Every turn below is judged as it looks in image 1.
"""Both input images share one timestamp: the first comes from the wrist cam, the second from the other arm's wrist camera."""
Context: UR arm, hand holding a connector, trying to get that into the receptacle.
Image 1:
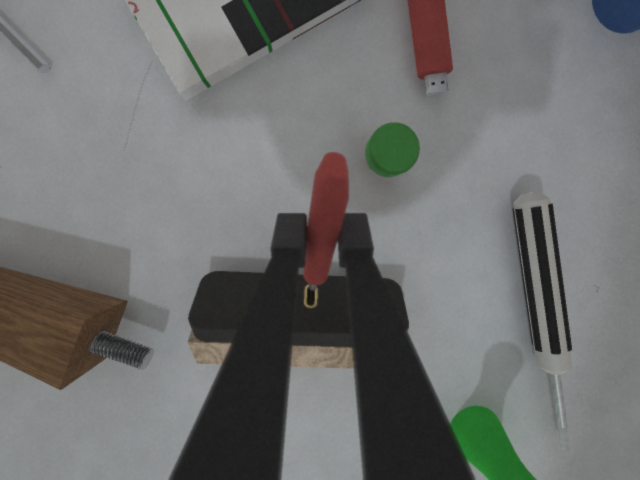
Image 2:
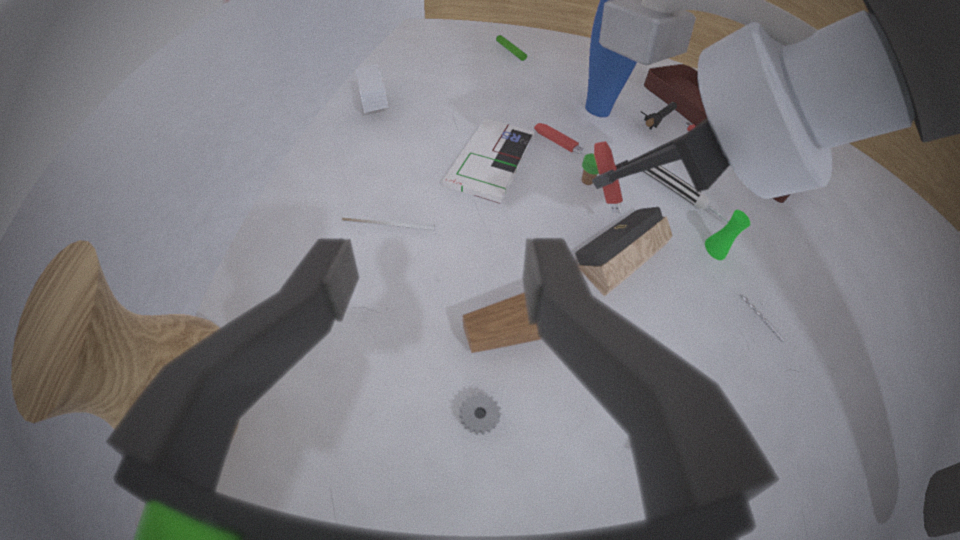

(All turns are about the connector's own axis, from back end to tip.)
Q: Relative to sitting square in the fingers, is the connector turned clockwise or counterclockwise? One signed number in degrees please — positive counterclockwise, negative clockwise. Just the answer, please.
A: 5

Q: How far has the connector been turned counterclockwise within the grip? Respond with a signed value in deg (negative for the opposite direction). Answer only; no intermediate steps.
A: 5
